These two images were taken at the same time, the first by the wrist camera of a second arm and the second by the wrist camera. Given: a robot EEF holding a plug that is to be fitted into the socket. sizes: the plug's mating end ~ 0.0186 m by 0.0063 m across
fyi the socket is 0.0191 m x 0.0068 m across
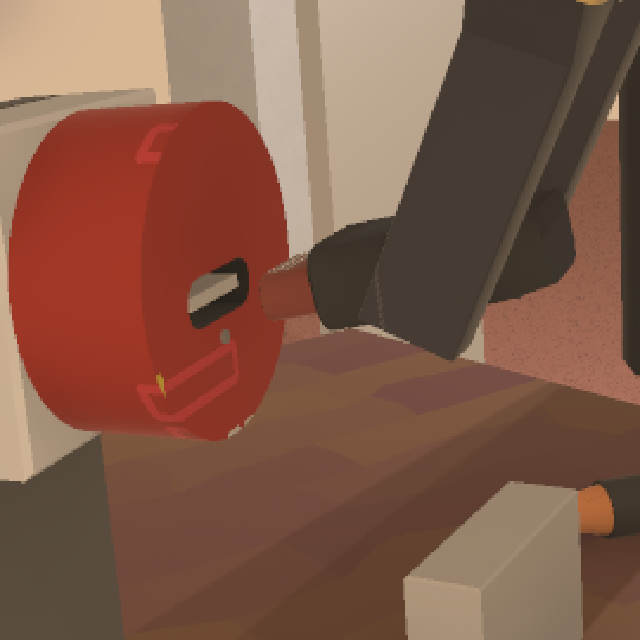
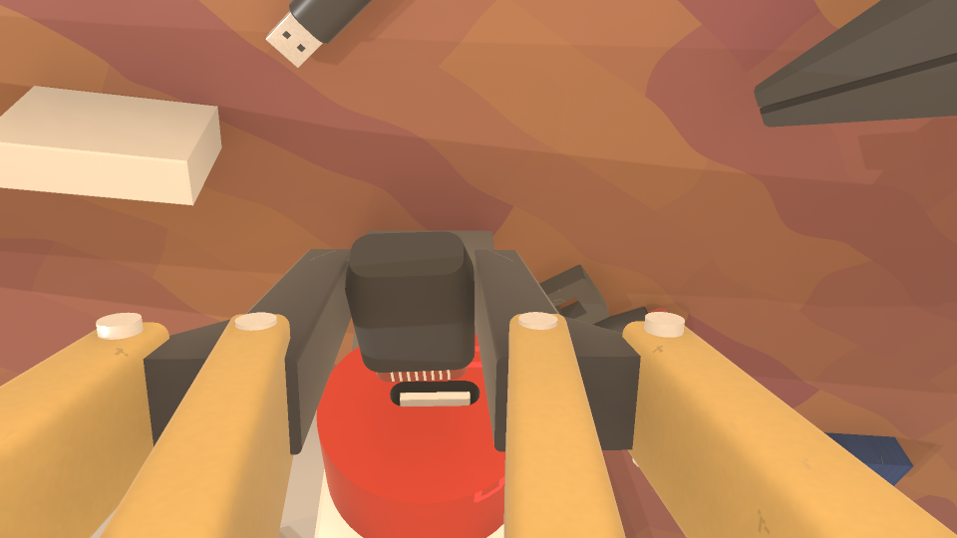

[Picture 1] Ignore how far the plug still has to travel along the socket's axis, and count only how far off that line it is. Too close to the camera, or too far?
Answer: Too far.
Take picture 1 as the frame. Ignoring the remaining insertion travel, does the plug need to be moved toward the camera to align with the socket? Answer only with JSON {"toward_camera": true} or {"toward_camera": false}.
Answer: {"toward_camera": true}
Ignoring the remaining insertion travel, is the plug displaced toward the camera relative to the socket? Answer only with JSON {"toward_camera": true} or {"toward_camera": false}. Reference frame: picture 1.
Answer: {"toward_camera": false}
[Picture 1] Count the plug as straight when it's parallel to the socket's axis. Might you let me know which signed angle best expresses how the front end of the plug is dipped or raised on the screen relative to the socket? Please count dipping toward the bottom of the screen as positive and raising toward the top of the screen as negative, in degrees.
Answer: +11°
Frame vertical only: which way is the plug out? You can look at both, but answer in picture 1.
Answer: Toward the top
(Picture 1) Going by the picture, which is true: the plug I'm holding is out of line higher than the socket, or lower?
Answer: higher
